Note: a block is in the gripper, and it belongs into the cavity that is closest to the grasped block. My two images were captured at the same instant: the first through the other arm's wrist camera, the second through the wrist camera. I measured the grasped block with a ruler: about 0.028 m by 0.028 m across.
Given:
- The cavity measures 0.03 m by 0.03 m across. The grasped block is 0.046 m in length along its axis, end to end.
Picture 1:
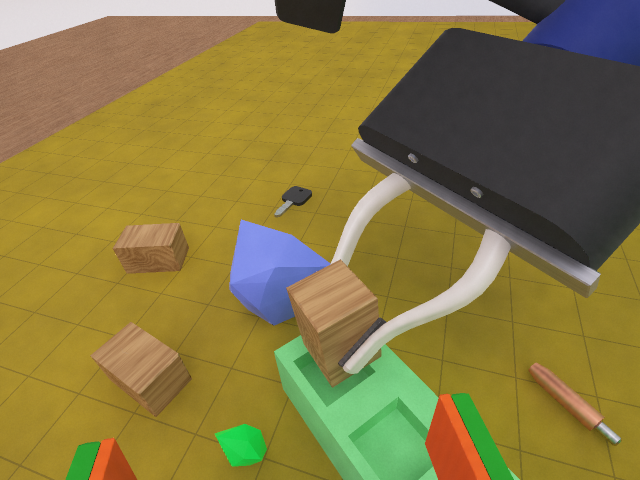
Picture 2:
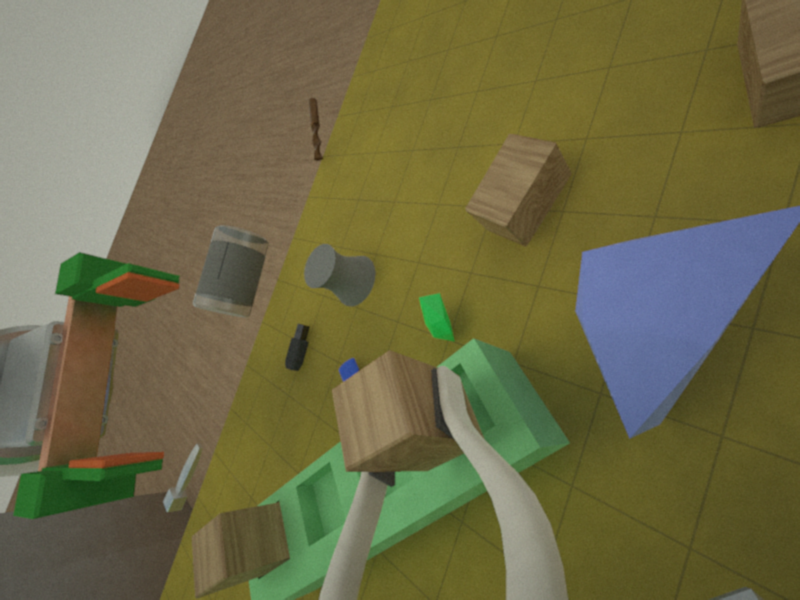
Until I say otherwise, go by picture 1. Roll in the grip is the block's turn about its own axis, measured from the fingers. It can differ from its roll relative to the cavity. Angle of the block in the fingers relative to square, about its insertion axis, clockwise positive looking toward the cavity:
+5°
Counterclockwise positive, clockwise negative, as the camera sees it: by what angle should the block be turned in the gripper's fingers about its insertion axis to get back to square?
5°
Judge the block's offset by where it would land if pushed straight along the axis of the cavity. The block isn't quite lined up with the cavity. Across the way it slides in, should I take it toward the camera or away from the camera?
toward
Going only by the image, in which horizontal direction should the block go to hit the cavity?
Leftward
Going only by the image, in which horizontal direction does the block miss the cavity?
Rightward
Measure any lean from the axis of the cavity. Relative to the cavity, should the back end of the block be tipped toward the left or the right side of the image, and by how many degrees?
Toward the right side, 5 degrees
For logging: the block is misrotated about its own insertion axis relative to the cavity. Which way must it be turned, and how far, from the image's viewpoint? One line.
counterclockwise 5 degrees
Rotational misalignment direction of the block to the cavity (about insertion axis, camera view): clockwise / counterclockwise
clockwise
